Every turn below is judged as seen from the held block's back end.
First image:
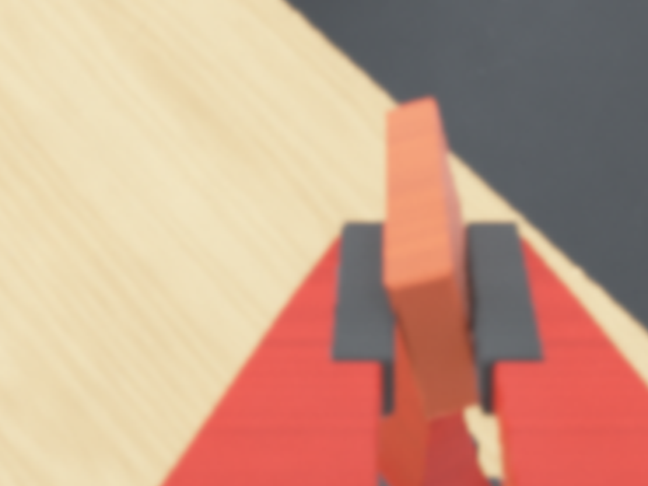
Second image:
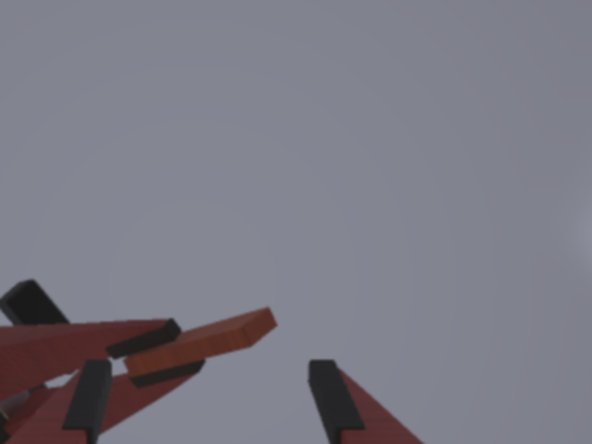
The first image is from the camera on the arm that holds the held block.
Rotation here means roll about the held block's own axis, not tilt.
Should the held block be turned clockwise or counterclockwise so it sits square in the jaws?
clockwise

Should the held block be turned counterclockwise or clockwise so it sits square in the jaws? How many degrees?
15 deg clockwise
